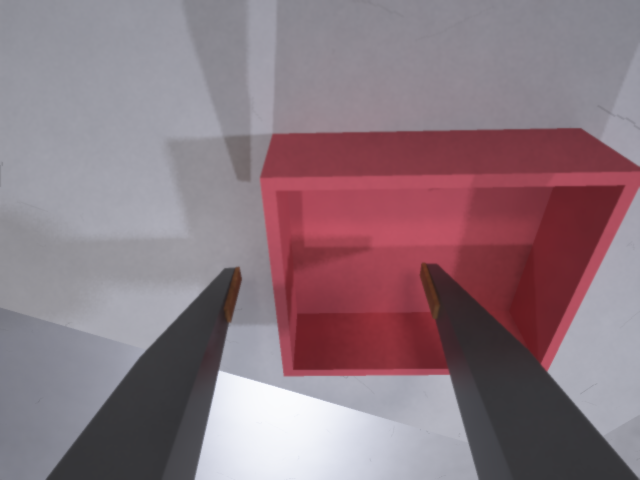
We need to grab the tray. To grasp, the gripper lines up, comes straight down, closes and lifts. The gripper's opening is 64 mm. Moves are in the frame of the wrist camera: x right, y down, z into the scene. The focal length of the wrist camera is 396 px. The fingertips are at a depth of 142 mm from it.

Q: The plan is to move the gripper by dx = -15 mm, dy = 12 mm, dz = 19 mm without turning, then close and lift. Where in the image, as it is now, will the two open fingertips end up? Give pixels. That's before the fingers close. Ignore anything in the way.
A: (214, 297) and (372, 294)

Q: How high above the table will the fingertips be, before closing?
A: 14 mm

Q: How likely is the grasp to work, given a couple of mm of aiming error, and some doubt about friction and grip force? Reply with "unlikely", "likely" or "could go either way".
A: likely

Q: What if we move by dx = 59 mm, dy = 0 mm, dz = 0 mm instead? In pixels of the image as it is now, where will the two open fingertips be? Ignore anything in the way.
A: (404, 272) and (585, 268)

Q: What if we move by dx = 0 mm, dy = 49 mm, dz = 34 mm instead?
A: (256, 375) and (400, 373)

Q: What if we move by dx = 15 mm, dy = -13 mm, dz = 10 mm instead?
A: (284, 237) and (452, 233)

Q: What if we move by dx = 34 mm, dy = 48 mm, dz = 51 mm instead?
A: (331, 362) and (464, 360)

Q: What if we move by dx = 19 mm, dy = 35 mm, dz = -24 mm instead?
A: (290, 396) and (505, 393)

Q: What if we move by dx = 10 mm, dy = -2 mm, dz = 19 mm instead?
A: (274, 264) and (432, 260)

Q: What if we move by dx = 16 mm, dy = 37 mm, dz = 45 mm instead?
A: (293, 342) and (429, 340)
